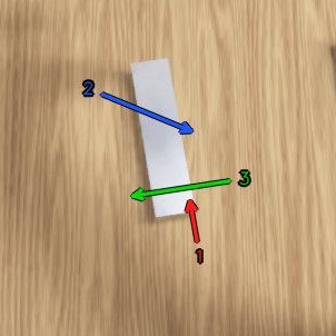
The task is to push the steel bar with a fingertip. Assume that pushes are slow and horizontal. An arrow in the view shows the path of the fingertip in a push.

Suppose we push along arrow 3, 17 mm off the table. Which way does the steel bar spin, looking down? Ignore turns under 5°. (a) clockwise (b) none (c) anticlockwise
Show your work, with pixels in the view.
The push goes from [229, 181] to [133, 195].
In the view, it goes mostly left.
The center of mass is at [161, 138].
The push's line passes below the center of mass.
Pushing left, below the center of mass, turns it clockwise.
Answer: a
